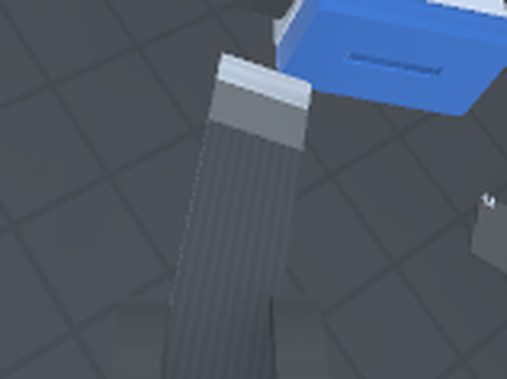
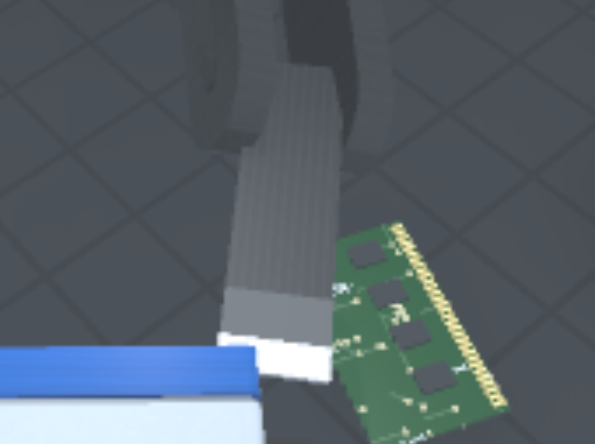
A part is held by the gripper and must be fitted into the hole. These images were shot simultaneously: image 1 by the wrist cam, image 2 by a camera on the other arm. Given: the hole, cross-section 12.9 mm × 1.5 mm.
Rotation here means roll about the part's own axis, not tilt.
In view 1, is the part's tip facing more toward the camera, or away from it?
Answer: away
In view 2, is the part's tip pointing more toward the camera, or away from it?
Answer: toward
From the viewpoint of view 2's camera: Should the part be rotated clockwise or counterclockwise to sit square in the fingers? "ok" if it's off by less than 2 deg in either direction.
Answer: clockwise
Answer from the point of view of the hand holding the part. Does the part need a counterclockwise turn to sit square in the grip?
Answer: yes
